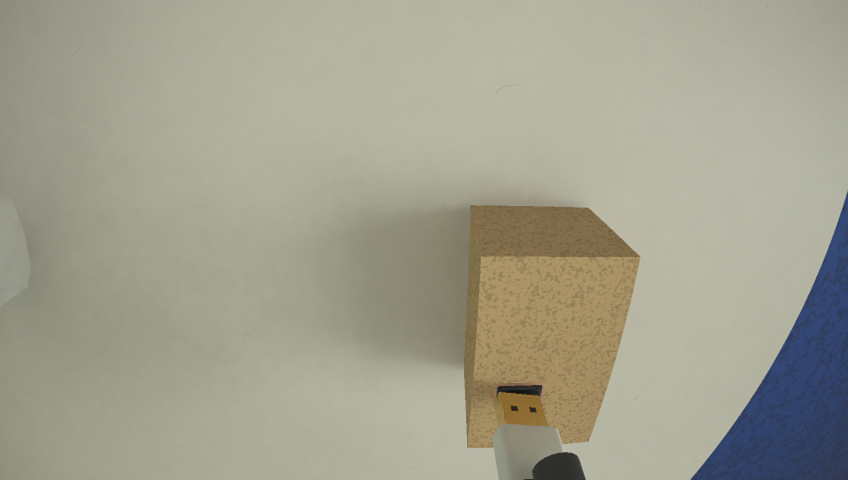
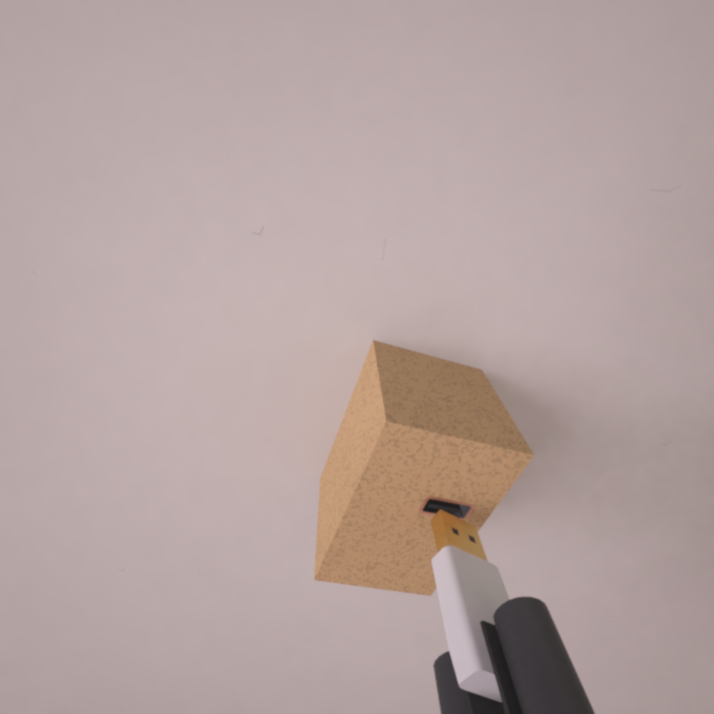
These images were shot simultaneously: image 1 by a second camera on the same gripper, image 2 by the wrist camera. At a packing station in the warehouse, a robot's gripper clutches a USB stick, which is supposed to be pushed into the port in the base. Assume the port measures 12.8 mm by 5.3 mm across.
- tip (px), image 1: (516, 399)
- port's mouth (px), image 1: (519, 392)
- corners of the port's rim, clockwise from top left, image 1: (497, 386), (543, 384), (540, 398), (495, 399)
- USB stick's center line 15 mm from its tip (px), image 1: (527, 442)
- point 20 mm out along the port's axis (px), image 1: (530, 446)
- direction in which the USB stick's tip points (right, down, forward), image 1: [-0.01, -0.43, 0.90]
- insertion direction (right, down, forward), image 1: [0.05, -0.36, 0.93]
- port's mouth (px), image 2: (446, 508)
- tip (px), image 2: (453, 522)
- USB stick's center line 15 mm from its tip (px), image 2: (467, 575)
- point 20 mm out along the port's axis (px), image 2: (467, 582)
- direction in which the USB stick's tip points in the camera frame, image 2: [-0.01, -0.43, 0.90]
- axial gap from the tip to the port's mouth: 3.5 mm
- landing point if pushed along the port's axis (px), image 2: (449, 511)
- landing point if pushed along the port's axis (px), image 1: (514, 390)

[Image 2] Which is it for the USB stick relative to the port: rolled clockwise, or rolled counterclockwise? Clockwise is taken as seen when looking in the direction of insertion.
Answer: clockwise

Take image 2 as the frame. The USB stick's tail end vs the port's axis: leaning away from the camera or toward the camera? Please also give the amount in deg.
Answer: toward, 6°

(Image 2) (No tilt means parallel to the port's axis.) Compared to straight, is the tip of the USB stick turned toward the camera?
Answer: No

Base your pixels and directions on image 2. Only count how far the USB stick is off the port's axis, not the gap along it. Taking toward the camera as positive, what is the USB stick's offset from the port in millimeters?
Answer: -1.4 mm

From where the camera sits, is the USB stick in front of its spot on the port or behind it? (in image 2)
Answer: behind
